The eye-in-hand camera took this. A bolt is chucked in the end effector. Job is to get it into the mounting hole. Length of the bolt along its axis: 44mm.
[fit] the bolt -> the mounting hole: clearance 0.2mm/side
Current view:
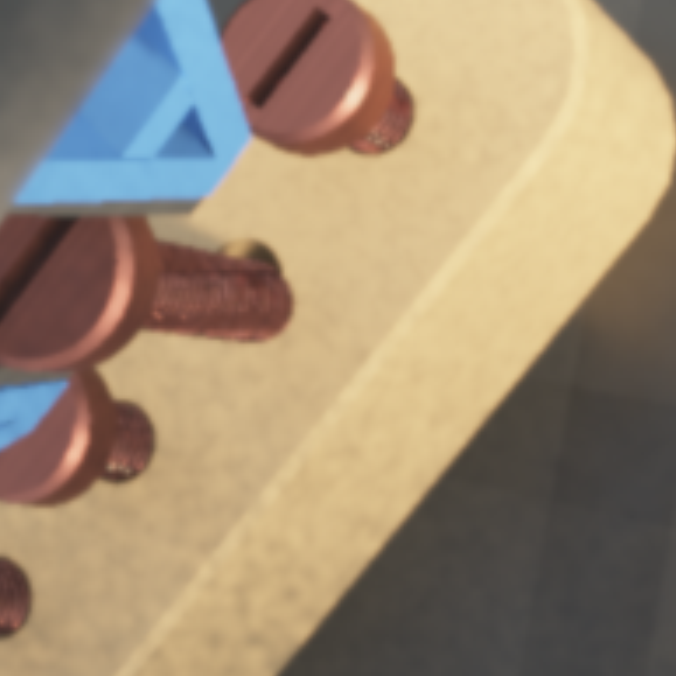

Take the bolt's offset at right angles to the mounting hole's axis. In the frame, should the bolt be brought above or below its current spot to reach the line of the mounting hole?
Above

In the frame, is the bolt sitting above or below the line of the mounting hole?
Below

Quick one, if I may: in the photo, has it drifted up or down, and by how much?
Down, 1.2 mm

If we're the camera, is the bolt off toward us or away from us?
toward us

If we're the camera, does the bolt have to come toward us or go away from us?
away from us

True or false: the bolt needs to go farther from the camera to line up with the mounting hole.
True

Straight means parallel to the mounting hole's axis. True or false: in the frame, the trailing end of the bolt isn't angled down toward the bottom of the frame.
False

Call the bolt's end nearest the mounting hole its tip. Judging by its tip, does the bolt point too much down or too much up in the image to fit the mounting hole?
up

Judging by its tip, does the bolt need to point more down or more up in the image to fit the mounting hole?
down

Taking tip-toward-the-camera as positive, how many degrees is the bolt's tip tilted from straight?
-8 degrees

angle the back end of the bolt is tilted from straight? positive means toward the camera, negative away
+8°

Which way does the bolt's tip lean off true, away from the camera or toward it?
Away
